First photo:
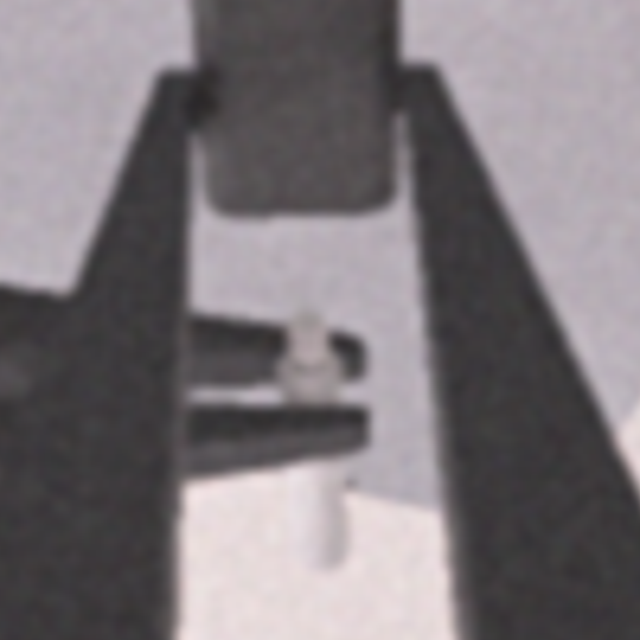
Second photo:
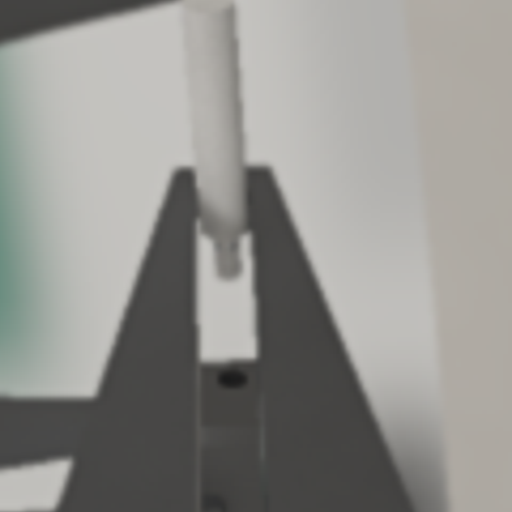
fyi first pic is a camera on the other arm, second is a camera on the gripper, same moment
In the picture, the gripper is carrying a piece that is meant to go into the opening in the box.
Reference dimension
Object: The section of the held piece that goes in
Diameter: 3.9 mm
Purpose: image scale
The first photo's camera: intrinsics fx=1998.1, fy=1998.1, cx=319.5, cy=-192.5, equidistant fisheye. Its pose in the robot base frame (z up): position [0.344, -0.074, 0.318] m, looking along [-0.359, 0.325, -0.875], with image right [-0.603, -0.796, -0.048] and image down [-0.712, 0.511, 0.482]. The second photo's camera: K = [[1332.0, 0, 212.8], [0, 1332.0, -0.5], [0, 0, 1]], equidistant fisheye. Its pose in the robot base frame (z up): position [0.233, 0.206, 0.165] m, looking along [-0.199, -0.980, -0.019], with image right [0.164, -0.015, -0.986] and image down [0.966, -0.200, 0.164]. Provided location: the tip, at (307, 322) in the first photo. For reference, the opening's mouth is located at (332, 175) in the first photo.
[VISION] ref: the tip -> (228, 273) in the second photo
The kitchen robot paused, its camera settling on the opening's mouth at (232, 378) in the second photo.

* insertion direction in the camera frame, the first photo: [-0.01, -0.82, -0.57]
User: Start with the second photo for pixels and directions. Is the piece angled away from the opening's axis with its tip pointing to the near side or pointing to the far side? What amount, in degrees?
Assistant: near side, 1°
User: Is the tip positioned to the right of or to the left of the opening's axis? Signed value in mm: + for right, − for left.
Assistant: 0
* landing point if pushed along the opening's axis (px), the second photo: (233, 390)
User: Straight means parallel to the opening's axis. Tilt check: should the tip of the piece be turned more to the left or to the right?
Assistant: left
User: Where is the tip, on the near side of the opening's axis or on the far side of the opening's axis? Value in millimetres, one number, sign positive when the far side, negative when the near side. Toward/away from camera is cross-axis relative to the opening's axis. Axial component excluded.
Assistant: -3
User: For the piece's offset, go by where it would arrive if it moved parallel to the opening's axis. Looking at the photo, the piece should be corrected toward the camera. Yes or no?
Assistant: No
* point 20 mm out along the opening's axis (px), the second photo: (228, 272)
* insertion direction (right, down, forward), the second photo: [0.04, 0.91, 0.42]
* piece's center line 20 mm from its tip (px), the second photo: (219, 148)
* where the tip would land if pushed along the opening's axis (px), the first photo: (303, 176)
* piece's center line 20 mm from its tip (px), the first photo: (314, 441)
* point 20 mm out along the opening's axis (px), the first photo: (333, 310)
